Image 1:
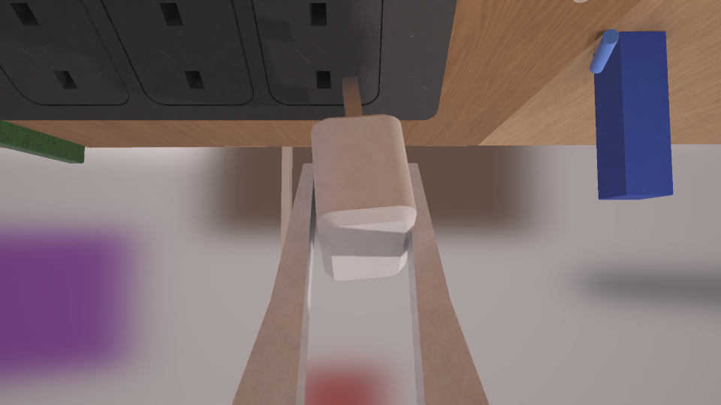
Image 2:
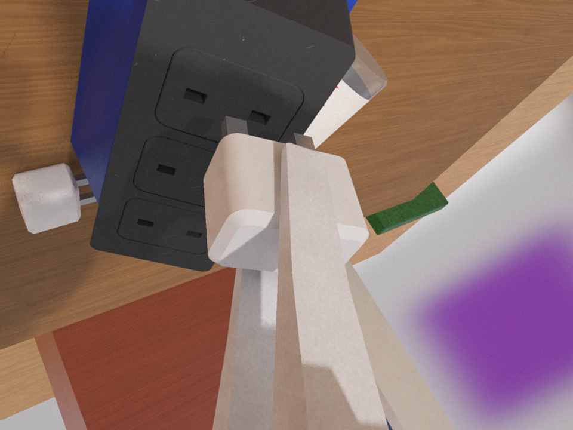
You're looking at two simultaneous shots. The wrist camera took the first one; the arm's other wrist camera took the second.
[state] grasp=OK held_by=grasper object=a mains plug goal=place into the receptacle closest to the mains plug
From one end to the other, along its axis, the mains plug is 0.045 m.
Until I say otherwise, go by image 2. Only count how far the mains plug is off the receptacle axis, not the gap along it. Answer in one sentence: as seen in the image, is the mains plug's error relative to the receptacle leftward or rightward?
Its error is rightward.

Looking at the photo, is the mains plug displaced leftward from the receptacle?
No

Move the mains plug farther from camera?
Yes

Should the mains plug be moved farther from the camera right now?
Yes

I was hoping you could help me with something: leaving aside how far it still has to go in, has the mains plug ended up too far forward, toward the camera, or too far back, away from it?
forward

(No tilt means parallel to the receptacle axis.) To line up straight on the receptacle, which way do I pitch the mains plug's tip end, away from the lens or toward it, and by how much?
Toward the lens, 3°

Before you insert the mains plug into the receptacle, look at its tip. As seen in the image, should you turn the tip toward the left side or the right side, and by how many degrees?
The right side, 8 degrees
